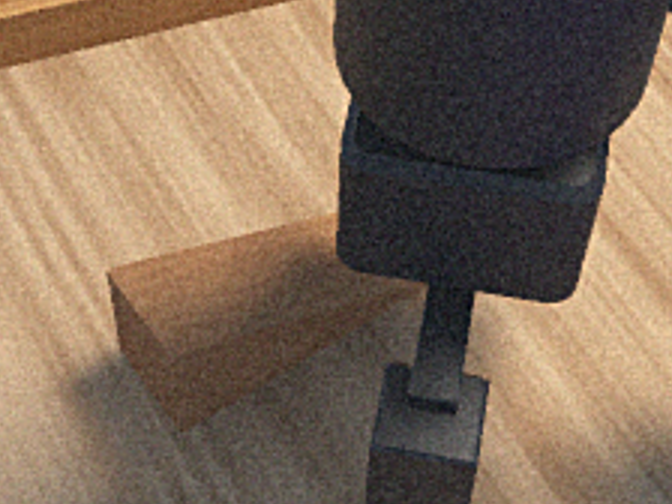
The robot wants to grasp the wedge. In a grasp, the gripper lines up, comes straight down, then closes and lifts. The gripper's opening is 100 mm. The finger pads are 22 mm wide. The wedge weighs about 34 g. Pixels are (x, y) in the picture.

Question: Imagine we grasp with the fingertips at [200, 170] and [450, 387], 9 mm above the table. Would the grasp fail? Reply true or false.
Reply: false
